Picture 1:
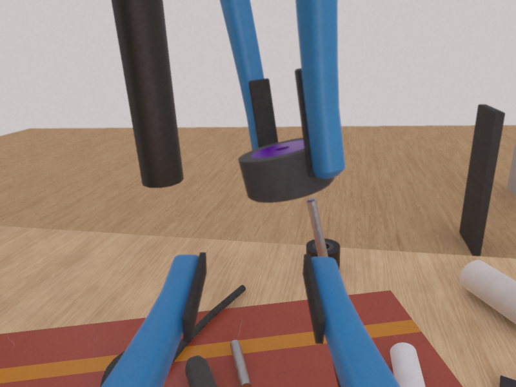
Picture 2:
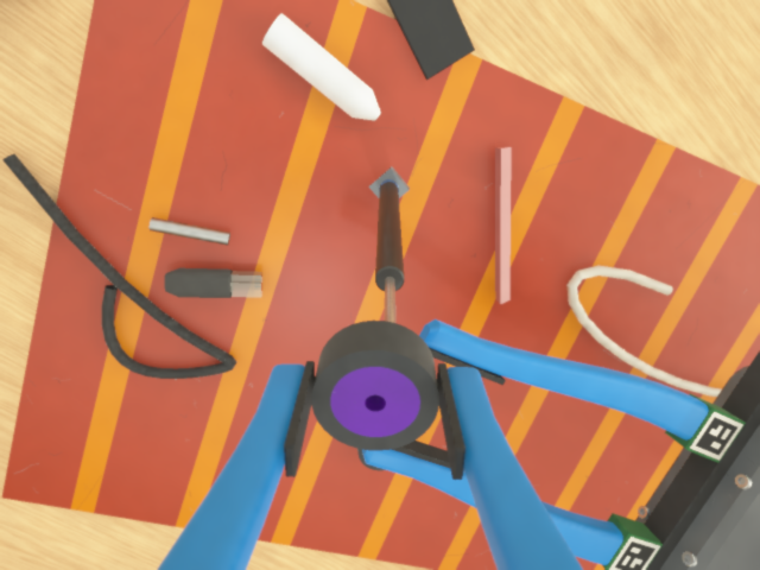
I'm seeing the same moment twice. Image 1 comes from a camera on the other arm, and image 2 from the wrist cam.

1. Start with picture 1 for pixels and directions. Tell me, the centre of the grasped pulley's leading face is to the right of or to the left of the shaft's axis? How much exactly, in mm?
left, 5.6 mm

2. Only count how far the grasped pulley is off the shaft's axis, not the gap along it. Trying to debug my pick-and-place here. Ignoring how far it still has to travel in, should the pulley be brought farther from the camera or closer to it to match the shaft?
Closer

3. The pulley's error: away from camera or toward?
Away from the camera.

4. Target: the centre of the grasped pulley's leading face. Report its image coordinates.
(290, 187)

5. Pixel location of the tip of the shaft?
(310, 199)

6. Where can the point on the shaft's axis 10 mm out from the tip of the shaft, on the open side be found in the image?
(304, 169)

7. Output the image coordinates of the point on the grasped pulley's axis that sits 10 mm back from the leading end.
(284, 157)

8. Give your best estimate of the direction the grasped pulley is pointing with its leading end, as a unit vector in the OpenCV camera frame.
[0.23, 0.93, 0.27]

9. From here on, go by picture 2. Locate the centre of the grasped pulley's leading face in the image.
(376, 368)

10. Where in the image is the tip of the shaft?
(390, 342)

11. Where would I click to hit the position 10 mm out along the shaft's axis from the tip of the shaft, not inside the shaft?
(390, 365)

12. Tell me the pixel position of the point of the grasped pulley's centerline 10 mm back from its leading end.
(375, 394)

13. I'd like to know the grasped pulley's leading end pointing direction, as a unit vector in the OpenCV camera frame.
[0.01, -0.45, 0.89]

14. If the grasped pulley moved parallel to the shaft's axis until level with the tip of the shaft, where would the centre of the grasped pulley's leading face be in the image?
(376, 356)

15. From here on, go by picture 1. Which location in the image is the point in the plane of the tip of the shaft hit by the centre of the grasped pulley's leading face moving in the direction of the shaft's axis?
(294, 201)

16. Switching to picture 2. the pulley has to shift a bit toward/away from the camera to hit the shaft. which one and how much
toward, 4.5 mm

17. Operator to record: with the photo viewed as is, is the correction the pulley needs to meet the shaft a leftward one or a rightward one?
Rightward
